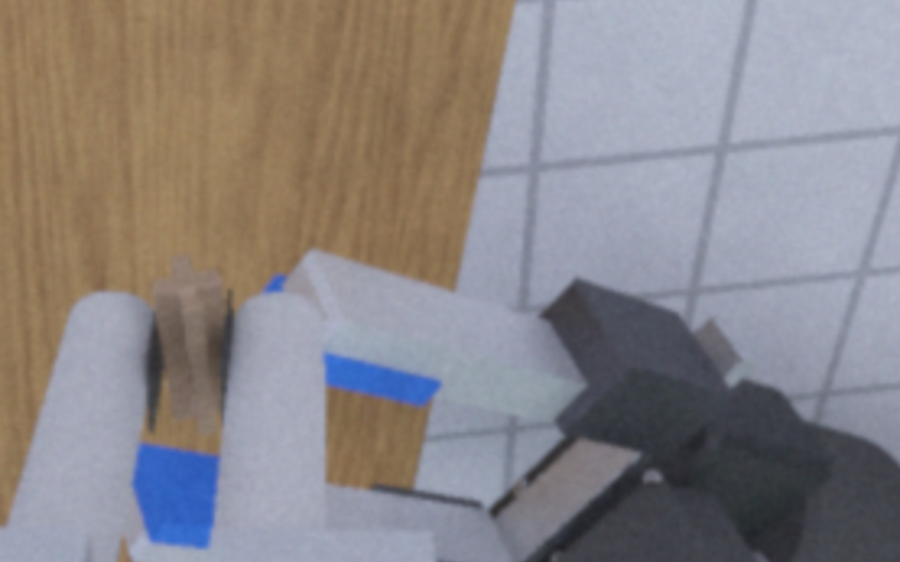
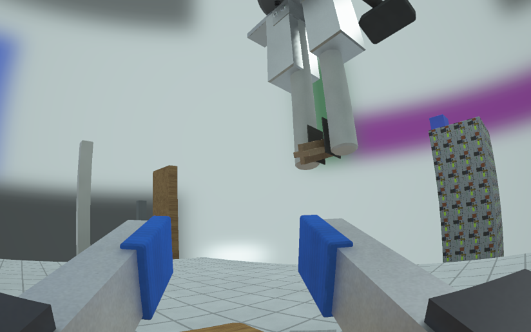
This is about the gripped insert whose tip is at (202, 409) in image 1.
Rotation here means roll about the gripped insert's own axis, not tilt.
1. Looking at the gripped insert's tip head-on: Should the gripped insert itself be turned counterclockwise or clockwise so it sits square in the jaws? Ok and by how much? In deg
Counterclockwise, 13°
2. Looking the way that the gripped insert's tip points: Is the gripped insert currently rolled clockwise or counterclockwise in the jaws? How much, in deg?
Counterclockwise, 13°
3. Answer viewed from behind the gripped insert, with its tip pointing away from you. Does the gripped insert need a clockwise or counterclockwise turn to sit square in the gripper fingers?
Clockwise
